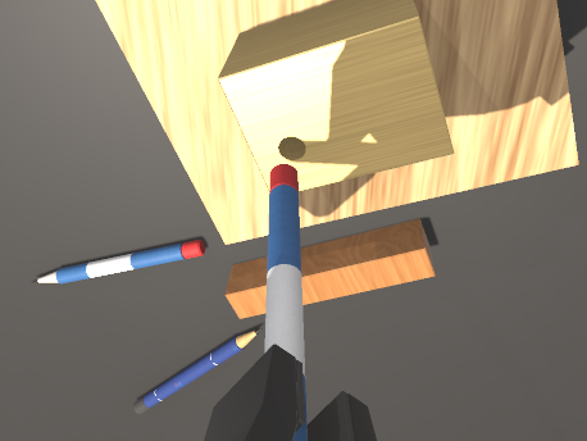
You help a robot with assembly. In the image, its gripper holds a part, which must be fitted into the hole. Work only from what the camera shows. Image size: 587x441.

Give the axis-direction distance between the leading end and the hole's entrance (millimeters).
13.4 mm
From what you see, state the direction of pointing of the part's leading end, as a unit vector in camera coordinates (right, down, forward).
[0.00, -0.56, 0.83]
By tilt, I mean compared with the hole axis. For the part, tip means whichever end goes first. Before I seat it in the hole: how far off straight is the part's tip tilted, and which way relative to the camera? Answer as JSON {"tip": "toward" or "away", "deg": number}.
{"tip": "toward", "deg": 3}
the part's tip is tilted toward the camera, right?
yes
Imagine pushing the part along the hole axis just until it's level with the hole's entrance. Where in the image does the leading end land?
(287, 153)
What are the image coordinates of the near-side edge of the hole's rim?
(294, 136)
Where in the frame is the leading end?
(284, 173)
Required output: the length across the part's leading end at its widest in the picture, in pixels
22 px
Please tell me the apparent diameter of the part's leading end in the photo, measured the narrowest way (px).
17 px
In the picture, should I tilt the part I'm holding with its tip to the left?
No
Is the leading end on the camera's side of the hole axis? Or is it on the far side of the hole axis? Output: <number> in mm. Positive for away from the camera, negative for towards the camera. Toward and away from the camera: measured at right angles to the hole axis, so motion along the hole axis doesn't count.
2.4
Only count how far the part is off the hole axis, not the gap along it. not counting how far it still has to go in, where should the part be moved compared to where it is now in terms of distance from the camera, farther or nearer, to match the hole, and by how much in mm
nearer, 2.4 mm
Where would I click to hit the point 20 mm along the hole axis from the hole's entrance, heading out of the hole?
(287, 179)
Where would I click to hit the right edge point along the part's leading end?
(295, 174)
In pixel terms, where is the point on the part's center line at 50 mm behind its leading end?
(284, 284)
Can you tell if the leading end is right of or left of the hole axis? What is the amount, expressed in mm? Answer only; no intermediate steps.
Left, 1.4 mm
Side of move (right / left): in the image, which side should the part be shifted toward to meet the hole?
Right
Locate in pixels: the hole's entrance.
(292, 148)
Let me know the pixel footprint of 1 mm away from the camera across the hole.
2.3
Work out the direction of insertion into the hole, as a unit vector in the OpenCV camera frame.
[0.09, -0.50, 0.86]
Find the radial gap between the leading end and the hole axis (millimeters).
2.8 mm
